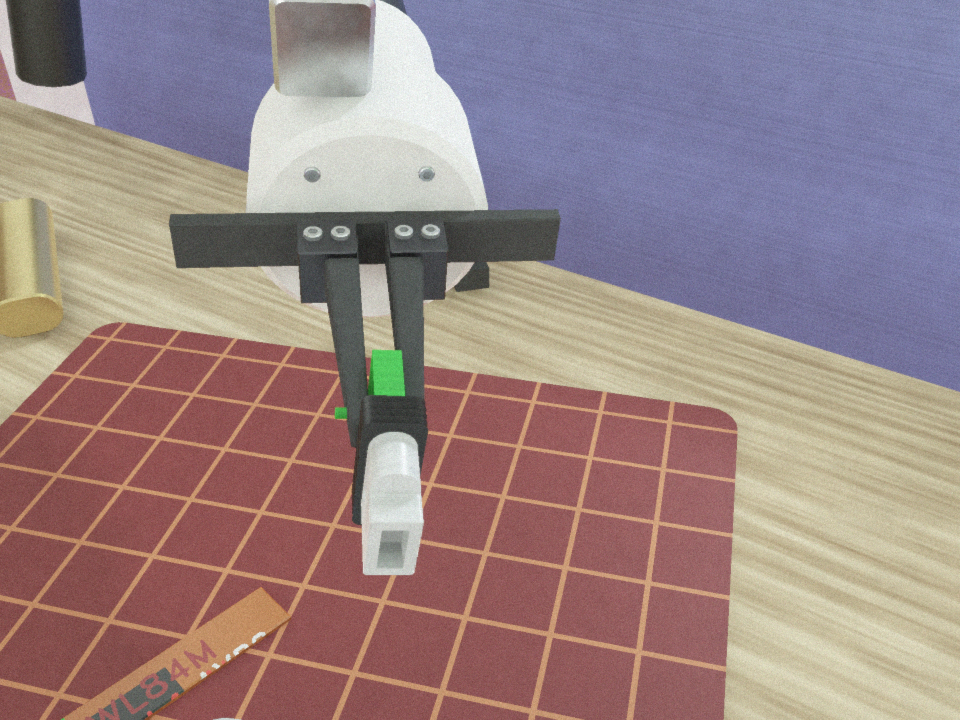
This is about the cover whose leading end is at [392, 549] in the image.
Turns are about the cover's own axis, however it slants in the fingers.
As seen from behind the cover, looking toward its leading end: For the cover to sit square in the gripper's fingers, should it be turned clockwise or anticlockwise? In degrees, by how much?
Clockwise, 5°
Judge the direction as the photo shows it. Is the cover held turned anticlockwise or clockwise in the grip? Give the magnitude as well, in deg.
Clockwise, 5°
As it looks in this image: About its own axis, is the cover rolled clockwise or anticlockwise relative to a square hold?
Clockwise
